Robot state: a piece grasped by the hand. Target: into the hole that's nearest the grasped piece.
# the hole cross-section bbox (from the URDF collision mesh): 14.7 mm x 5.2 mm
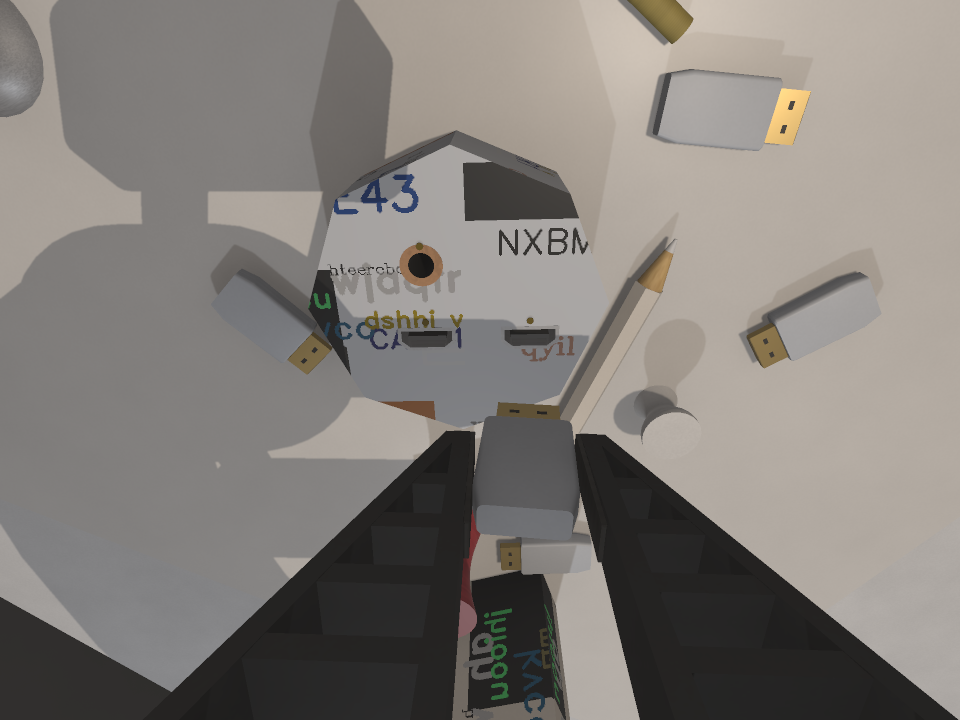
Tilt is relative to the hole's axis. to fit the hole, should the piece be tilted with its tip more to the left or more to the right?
left

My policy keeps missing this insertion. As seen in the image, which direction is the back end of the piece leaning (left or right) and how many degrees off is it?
Left, 4 degrees

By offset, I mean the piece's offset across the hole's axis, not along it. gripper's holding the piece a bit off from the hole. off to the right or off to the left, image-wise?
to the left

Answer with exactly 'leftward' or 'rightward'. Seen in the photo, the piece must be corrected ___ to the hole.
rightward

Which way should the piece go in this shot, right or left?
It should go right.

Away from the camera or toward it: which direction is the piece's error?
Away from the camera.

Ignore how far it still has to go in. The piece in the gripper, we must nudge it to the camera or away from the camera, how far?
To the camera, 0.8 mm.

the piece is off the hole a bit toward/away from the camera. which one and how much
away, 0.8 mm

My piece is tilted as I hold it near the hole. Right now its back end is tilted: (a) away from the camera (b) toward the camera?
b

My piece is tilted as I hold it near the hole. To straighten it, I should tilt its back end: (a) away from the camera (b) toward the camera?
a
